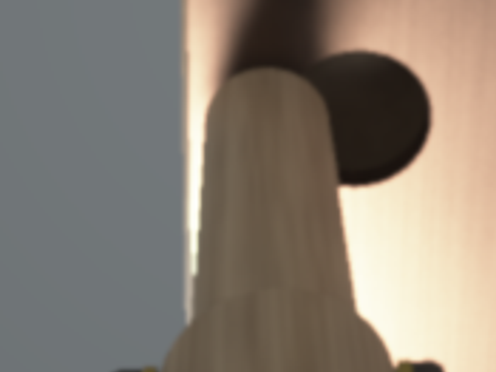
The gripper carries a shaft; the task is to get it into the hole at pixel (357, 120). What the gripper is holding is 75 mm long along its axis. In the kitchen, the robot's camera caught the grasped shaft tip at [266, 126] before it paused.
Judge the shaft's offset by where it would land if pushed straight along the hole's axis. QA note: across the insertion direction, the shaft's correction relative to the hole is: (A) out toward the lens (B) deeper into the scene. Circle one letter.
B

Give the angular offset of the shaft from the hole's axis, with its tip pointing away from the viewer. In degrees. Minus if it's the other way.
0.0

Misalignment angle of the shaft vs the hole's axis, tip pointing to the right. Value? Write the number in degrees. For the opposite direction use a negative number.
0.0
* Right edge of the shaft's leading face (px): [328, 117]
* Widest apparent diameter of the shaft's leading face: 125 px
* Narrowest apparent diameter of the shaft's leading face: 113 px
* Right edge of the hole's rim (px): [432, 110]
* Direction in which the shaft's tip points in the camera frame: [-0.09, -0.32, 0.94]
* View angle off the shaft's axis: 25.9°
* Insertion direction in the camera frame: [-0.09, -0.32, 0.94]
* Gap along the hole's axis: 1 mm
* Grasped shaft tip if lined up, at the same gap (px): [358, 124]
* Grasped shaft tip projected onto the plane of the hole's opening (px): [265, 122]
